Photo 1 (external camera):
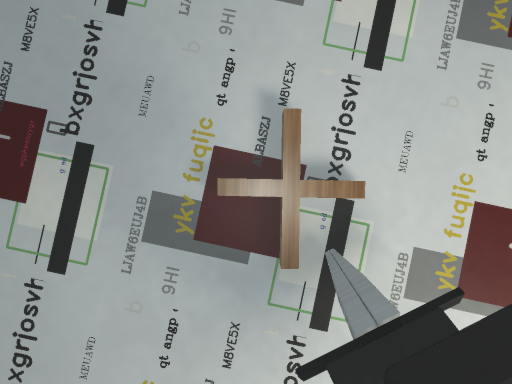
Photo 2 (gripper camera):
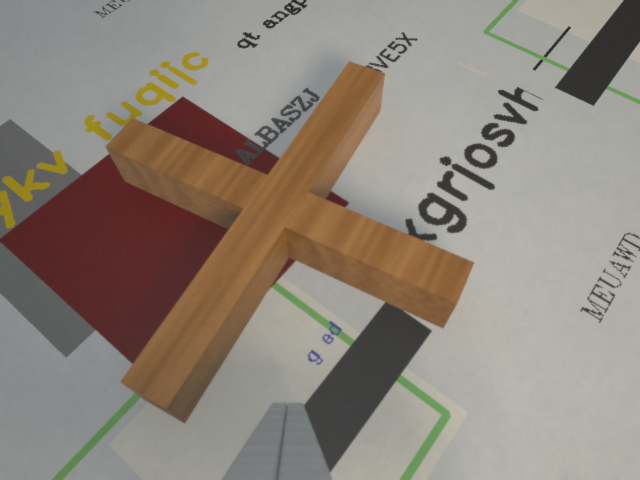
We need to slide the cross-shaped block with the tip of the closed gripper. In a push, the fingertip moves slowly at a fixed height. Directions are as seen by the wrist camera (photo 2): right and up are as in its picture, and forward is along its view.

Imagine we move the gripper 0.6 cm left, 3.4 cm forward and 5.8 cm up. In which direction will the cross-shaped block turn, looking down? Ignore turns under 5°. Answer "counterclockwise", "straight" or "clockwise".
straight
